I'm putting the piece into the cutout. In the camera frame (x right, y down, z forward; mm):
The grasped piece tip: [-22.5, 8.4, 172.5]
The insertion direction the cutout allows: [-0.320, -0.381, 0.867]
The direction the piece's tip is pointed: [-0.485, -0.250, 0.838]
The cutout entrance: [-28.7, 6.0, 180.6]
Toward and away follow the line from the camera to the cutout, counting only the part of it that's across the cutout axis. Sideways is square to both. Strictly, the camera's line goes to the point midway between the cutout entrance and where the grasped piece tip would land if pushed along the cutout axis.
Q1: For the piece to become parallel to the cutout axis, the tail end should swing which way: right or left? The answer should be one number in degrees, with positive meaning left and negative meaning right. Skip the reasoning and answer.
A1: 12

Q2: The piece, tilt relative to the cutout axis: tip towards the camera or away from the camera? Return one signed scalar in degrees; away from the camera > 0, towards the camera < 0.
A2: 3

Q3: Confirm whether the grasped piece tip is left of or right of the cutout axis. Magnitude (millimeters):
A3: 3.3 mm right
